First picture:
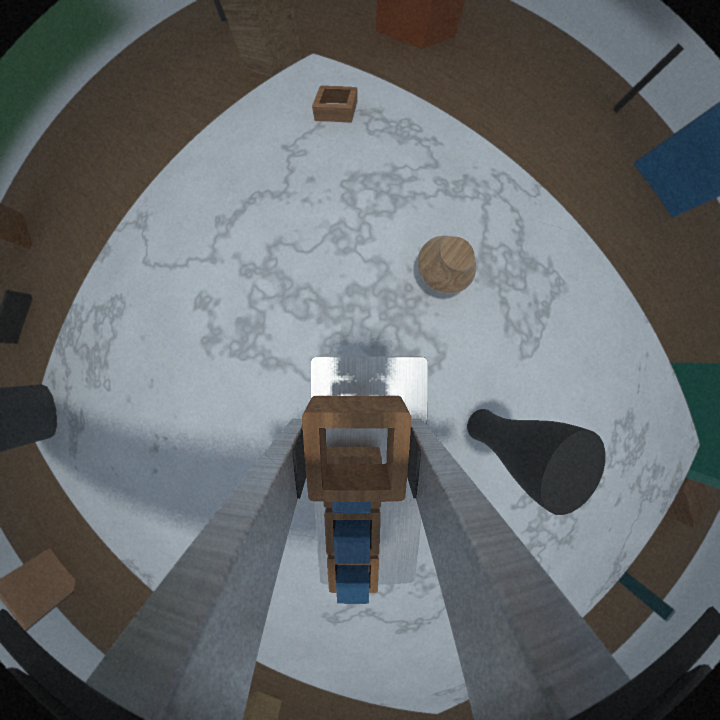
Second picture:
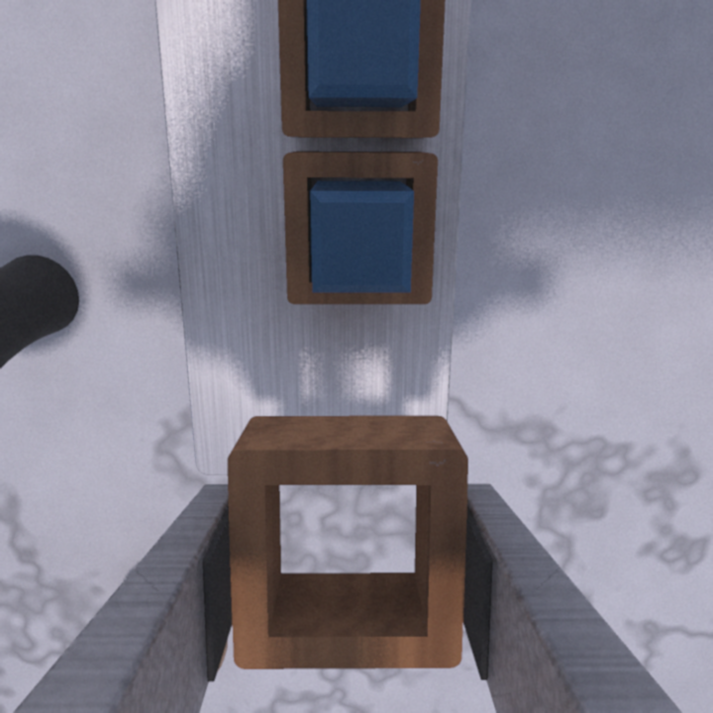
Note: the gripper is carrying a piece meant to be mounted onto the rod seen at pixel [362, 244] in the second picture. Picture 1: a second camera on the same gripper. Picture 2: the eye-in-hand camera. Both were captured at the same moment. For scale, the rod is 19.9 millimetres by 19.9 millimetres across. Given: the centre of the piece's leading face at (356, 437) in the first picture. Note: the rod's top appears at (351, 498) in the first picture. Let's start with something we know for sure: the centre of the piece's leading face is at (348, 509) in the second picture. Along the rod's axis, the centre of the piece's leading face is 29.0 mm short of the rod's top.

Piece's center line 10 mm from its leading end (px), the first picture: (356, 449)
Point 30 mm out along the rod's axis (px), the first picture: (350, 529)
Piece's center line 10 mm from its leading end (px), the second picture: (348, 536)
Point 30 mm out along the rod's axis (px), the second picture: (367, 276)
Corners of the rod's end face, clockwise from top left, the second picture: (320, 202), (404, 202), (401, 285), (321, 284)
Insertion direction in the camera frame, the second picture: [-0.01, -0.32, 0.95]
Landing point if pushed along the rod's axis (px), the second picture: (347, 434)
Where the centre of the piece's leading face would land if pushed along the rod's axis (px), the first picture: (356, 421)

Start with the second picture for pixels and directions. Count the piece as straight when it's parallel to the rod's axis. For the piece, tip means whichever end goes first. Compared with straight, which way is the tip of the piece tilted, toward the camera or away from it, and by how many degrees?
Away from the camera, 9°

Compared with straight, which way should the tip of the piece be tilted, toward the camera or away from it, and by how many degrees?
Toward the camera, 9°

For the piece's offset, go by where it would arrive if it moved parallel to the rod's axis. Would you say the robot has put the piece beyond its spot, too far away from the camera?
Yes

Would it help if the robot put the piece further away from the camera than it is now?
No

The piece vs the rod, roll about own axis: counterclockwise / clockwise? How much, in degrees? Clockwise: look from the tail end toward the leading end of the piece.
0°
